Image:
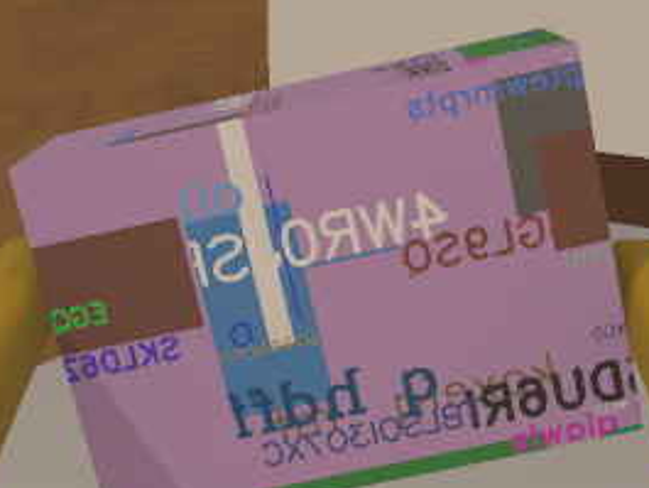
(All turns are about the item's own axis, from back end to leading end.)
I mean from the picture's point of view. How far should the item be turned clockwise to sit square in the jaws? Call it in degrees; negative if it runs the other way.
+12
